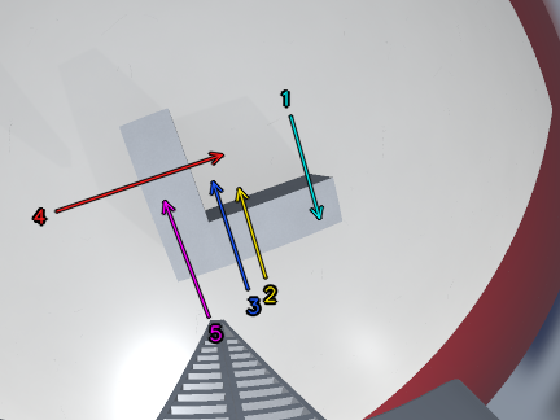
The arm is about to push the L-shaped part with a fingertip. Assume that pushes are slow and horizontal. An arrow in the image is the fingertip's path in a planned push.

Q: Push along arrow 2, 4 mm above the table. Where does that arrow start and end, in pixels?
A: From (265, 277) to (239, 189)

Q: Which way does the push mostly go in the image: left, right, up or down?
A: up

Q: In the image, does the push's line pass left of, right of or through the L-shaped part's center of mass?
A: Right of it

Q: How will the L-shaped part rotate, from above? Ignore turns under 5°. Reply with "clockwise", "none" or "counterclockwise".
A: counterclockwise
